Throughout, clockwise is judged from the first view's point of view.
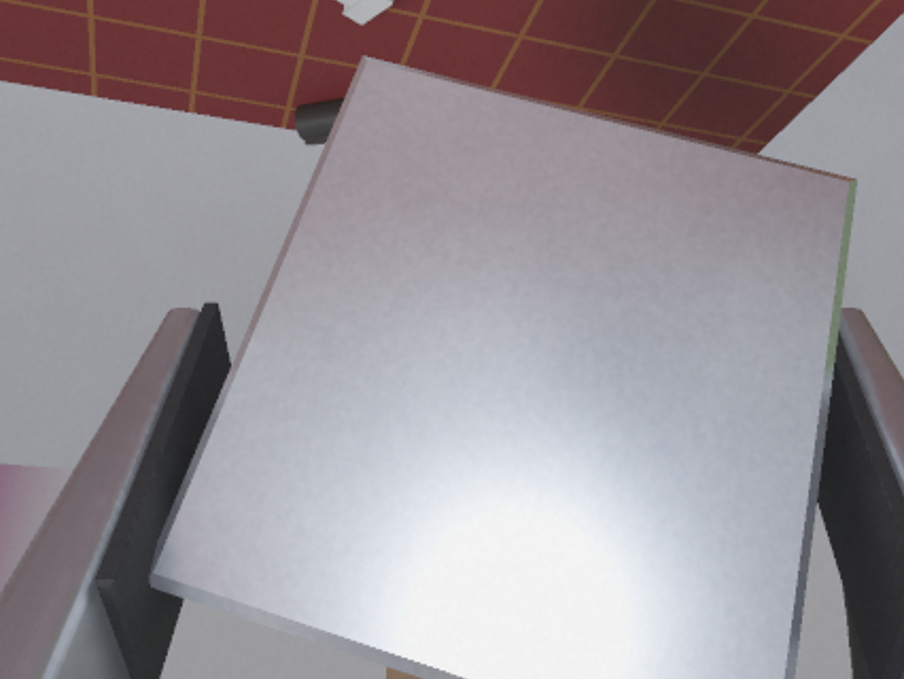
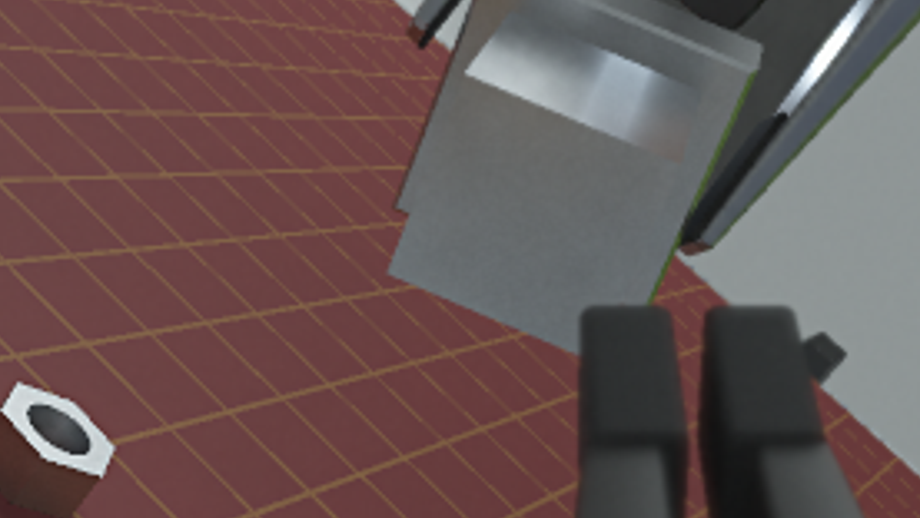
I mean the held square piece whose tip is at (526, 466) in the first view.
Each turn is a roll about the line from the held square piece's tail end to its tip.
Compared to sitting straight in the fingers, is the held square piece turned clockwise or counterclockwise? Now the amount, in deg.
16° clockwise
